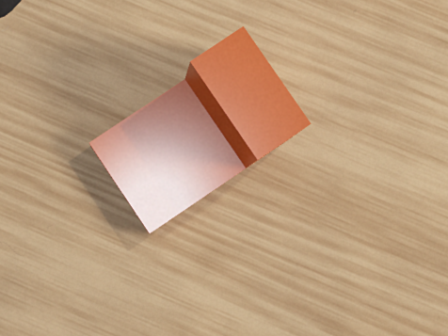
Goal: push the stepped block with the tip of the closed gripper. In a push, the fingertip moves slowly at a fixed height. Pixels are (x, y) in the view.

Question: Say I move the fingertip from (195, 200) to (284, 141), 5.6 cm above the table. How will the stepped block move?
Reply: It slides, and turns counterclockwise by about 25° (seen from above).
